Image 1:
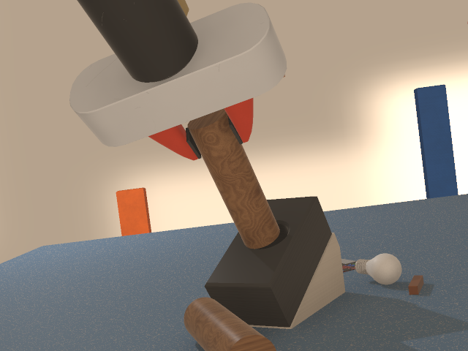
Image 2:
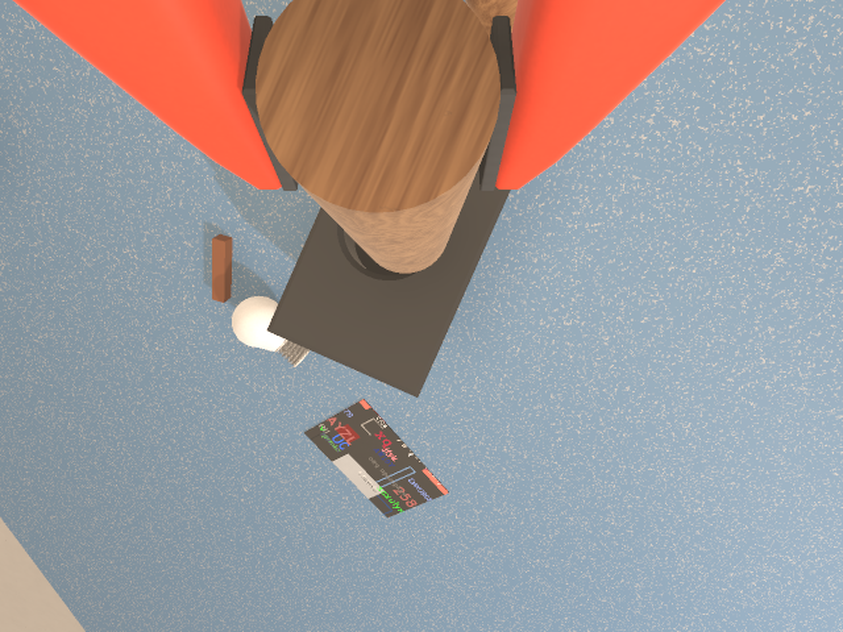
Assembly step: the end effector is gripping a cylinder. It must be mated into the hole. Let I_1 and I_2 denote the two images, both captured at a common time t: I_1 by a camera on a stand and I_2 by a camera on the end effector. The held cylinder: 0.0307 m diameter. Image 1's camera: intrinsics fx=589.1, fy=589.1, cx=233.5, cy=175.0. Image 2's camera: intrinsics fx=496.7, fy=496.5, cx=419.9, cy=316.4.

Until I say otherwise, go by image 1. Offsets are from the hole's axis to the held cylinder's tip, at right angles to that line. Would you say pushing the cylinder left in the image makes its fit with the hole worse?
Yes
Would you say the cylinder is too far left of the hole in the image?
Yes
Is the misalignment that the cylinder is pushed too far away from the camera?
Yes
